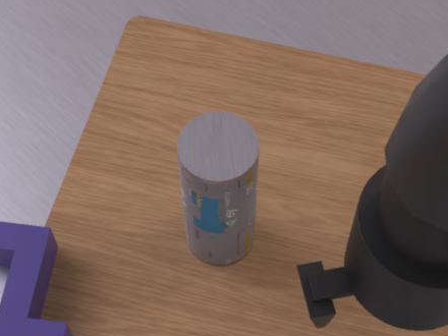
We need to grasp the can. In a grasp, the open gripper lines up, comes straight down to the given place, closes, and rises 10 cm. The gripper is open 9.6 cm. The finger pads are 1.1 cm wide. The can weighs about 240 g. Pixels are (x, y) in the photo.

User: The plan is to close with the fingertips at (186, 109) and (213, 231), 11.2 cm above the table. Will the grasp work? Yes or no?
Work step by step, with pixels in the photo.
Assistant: Way in: clear.
The fingers overlap it by 2.2 cm from their tips.
Width at the pads: 5.0 cm
Once gripped, the pads press on it about 5° from head-on.
Weight: about 240 g
Center of mass: (219, 194), 1.3 cm horizontally from the middle of where it's gripped
The pads can hold that.
Answer: Yes
